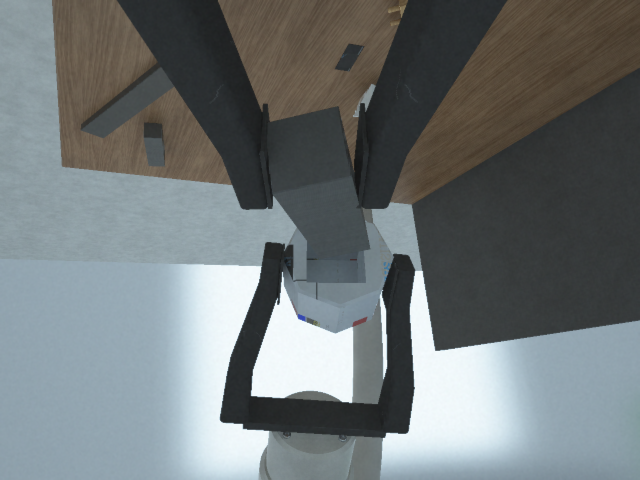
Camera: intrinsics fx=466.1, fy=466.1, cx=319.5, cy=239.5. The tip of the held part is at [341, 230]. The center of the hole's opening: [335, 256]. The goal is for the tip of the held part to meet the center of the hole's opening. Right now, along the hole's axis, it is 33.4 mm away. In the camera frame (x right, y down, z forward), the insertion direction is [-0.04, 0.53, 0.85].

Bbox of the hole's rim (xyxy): [306, 232, 366, 283]
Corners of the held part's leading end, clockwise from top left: [312, 212], [361, 202], [370, 249], [320, 259]
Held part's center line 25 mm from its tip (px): [333, 212]
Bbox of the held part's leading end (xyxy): [312, 202, 370, 259]
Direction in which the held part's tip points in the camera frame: [0.16, 0.26, 0.95]
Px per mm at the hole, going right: 1.9
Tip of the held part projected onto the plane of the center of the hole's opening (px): [336, 266]
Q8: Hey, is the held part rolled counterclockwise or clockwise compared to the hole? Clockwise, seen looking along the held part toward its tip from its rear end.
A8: Counterclockwise
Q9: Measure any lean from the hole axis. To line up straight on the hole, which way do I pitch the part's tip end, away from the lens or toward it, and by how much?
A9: Toward the lens, 18°
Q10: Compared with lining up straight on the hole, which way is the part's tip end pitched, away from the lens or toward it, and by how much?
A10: Away from the lens, 18°
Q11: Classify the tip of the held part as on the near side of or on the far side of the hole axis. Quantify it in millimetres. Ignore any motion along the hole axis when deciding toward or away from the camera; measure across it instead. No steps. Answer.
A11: Near side, 5.4 mm
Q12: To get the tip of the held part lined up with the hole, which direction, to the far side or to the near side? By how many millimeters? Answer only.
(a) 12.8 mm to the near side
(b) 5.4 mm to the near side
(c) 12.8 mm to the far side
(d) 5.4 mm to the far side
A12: d
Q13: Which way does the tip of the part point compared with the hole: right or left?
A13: Right
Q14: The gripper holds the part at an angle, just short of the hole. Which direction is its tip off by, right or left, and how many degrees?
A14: Right, 9 degrees
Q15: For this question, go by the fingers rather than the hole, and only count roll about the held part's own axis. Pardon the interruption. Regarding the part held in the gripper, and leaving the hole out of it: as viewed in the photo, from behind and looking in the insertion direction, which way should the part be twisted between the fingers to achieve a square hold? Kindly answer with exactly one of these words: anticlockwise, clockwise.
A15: clockwise
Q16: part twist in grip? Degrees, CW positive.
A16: -8°
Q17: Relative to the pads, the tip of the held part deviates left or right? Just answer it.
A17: Right
